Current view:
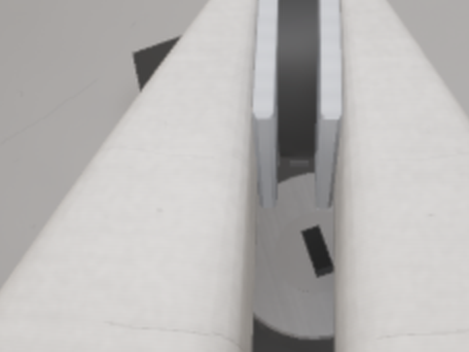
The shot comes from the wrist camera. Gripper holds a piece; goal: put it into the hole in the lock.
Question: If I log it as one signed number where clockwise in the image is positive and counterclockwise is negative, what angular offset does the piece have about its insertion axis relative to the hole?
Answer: 18°
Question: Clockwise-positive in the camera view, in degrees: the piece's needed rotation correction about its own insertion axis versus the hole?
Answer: -18°
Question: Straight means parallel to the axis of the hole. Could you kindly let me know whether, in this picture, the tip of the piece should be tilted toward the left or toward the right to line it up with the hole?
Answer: The tip should be tilted toward the right.
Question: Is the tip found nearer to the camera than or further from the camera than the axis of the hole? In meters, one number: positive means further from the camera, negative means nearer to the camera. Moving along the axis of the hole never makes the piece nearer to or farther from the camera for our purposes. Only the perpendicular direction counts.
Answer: 0.005
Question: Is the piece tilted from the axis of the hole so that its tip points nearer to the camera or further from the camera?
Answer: further
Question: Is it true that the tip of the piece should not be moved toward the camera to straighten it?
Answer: No
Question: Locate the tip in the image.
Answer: (299, 158)
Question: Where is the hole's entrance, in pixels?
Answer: (317, 251)
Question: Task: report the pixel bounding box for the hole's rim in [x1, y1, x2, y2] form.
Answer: [300, 224, 335, 278]
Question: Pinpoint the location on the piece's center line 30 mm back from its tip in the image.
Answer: (298, 46)
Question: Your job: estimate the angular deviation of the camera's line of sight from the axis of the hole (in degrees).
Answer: 23 deg
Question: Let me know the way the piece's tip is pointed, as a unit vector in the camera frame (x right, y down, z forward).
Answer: [0.02, 0.48, 0.88]
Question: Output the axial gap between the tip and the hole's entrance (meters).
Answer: 0.021 m
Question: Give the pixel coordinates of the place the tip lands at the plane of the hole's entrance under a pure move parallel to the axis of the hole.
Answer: (318, 219)
